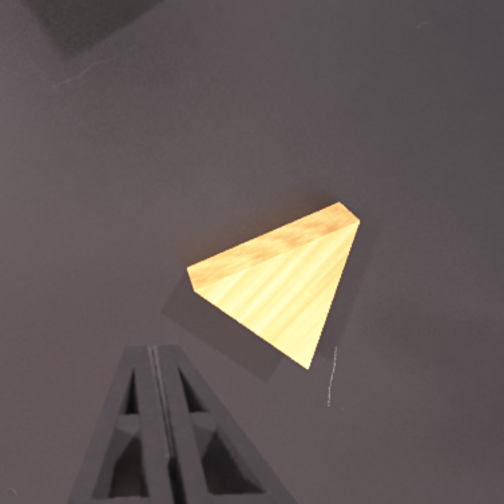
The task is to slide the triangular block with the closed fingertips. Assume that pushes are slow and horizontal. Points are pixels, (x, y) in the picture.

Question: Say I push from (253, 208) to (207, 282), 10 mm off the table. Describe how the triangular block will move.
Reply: It slides, and turns counterclockwise by about 25° (seen from above).
